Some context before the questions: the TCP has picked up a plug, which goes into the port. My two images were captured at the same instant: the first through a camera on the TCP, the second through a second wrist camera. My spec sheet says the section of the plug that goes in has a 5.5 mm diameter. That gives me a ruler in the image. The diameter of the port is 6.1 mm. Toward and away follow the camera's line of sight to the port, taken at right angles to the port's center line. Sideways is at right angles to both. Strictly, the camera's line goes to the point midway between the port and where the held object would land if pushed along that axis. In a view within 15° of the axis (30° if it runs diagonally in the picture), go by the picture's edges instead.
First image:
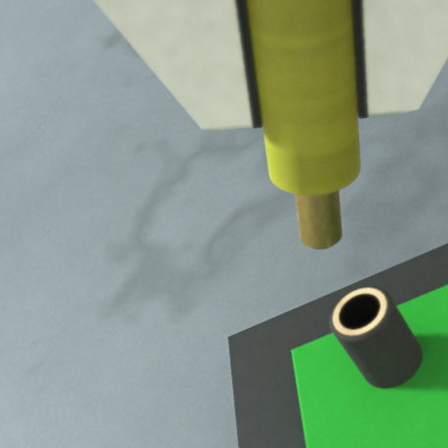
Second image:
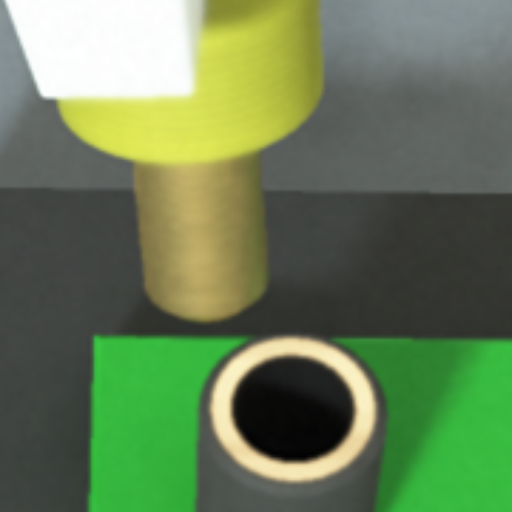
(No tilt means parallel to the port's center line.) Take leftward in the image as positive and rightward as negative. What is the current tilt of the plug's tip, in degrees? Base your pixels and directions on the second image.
-6°

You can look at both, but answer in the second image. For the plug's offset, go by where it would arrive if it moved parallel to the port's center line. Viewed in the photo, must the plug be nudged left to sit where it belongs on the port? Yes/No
No

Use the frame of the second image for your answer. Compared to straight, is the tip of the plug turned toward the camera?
Yes

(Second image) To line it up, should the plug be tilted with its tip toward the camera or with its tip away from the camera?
Tilt it 21° with its tip away from the camera.
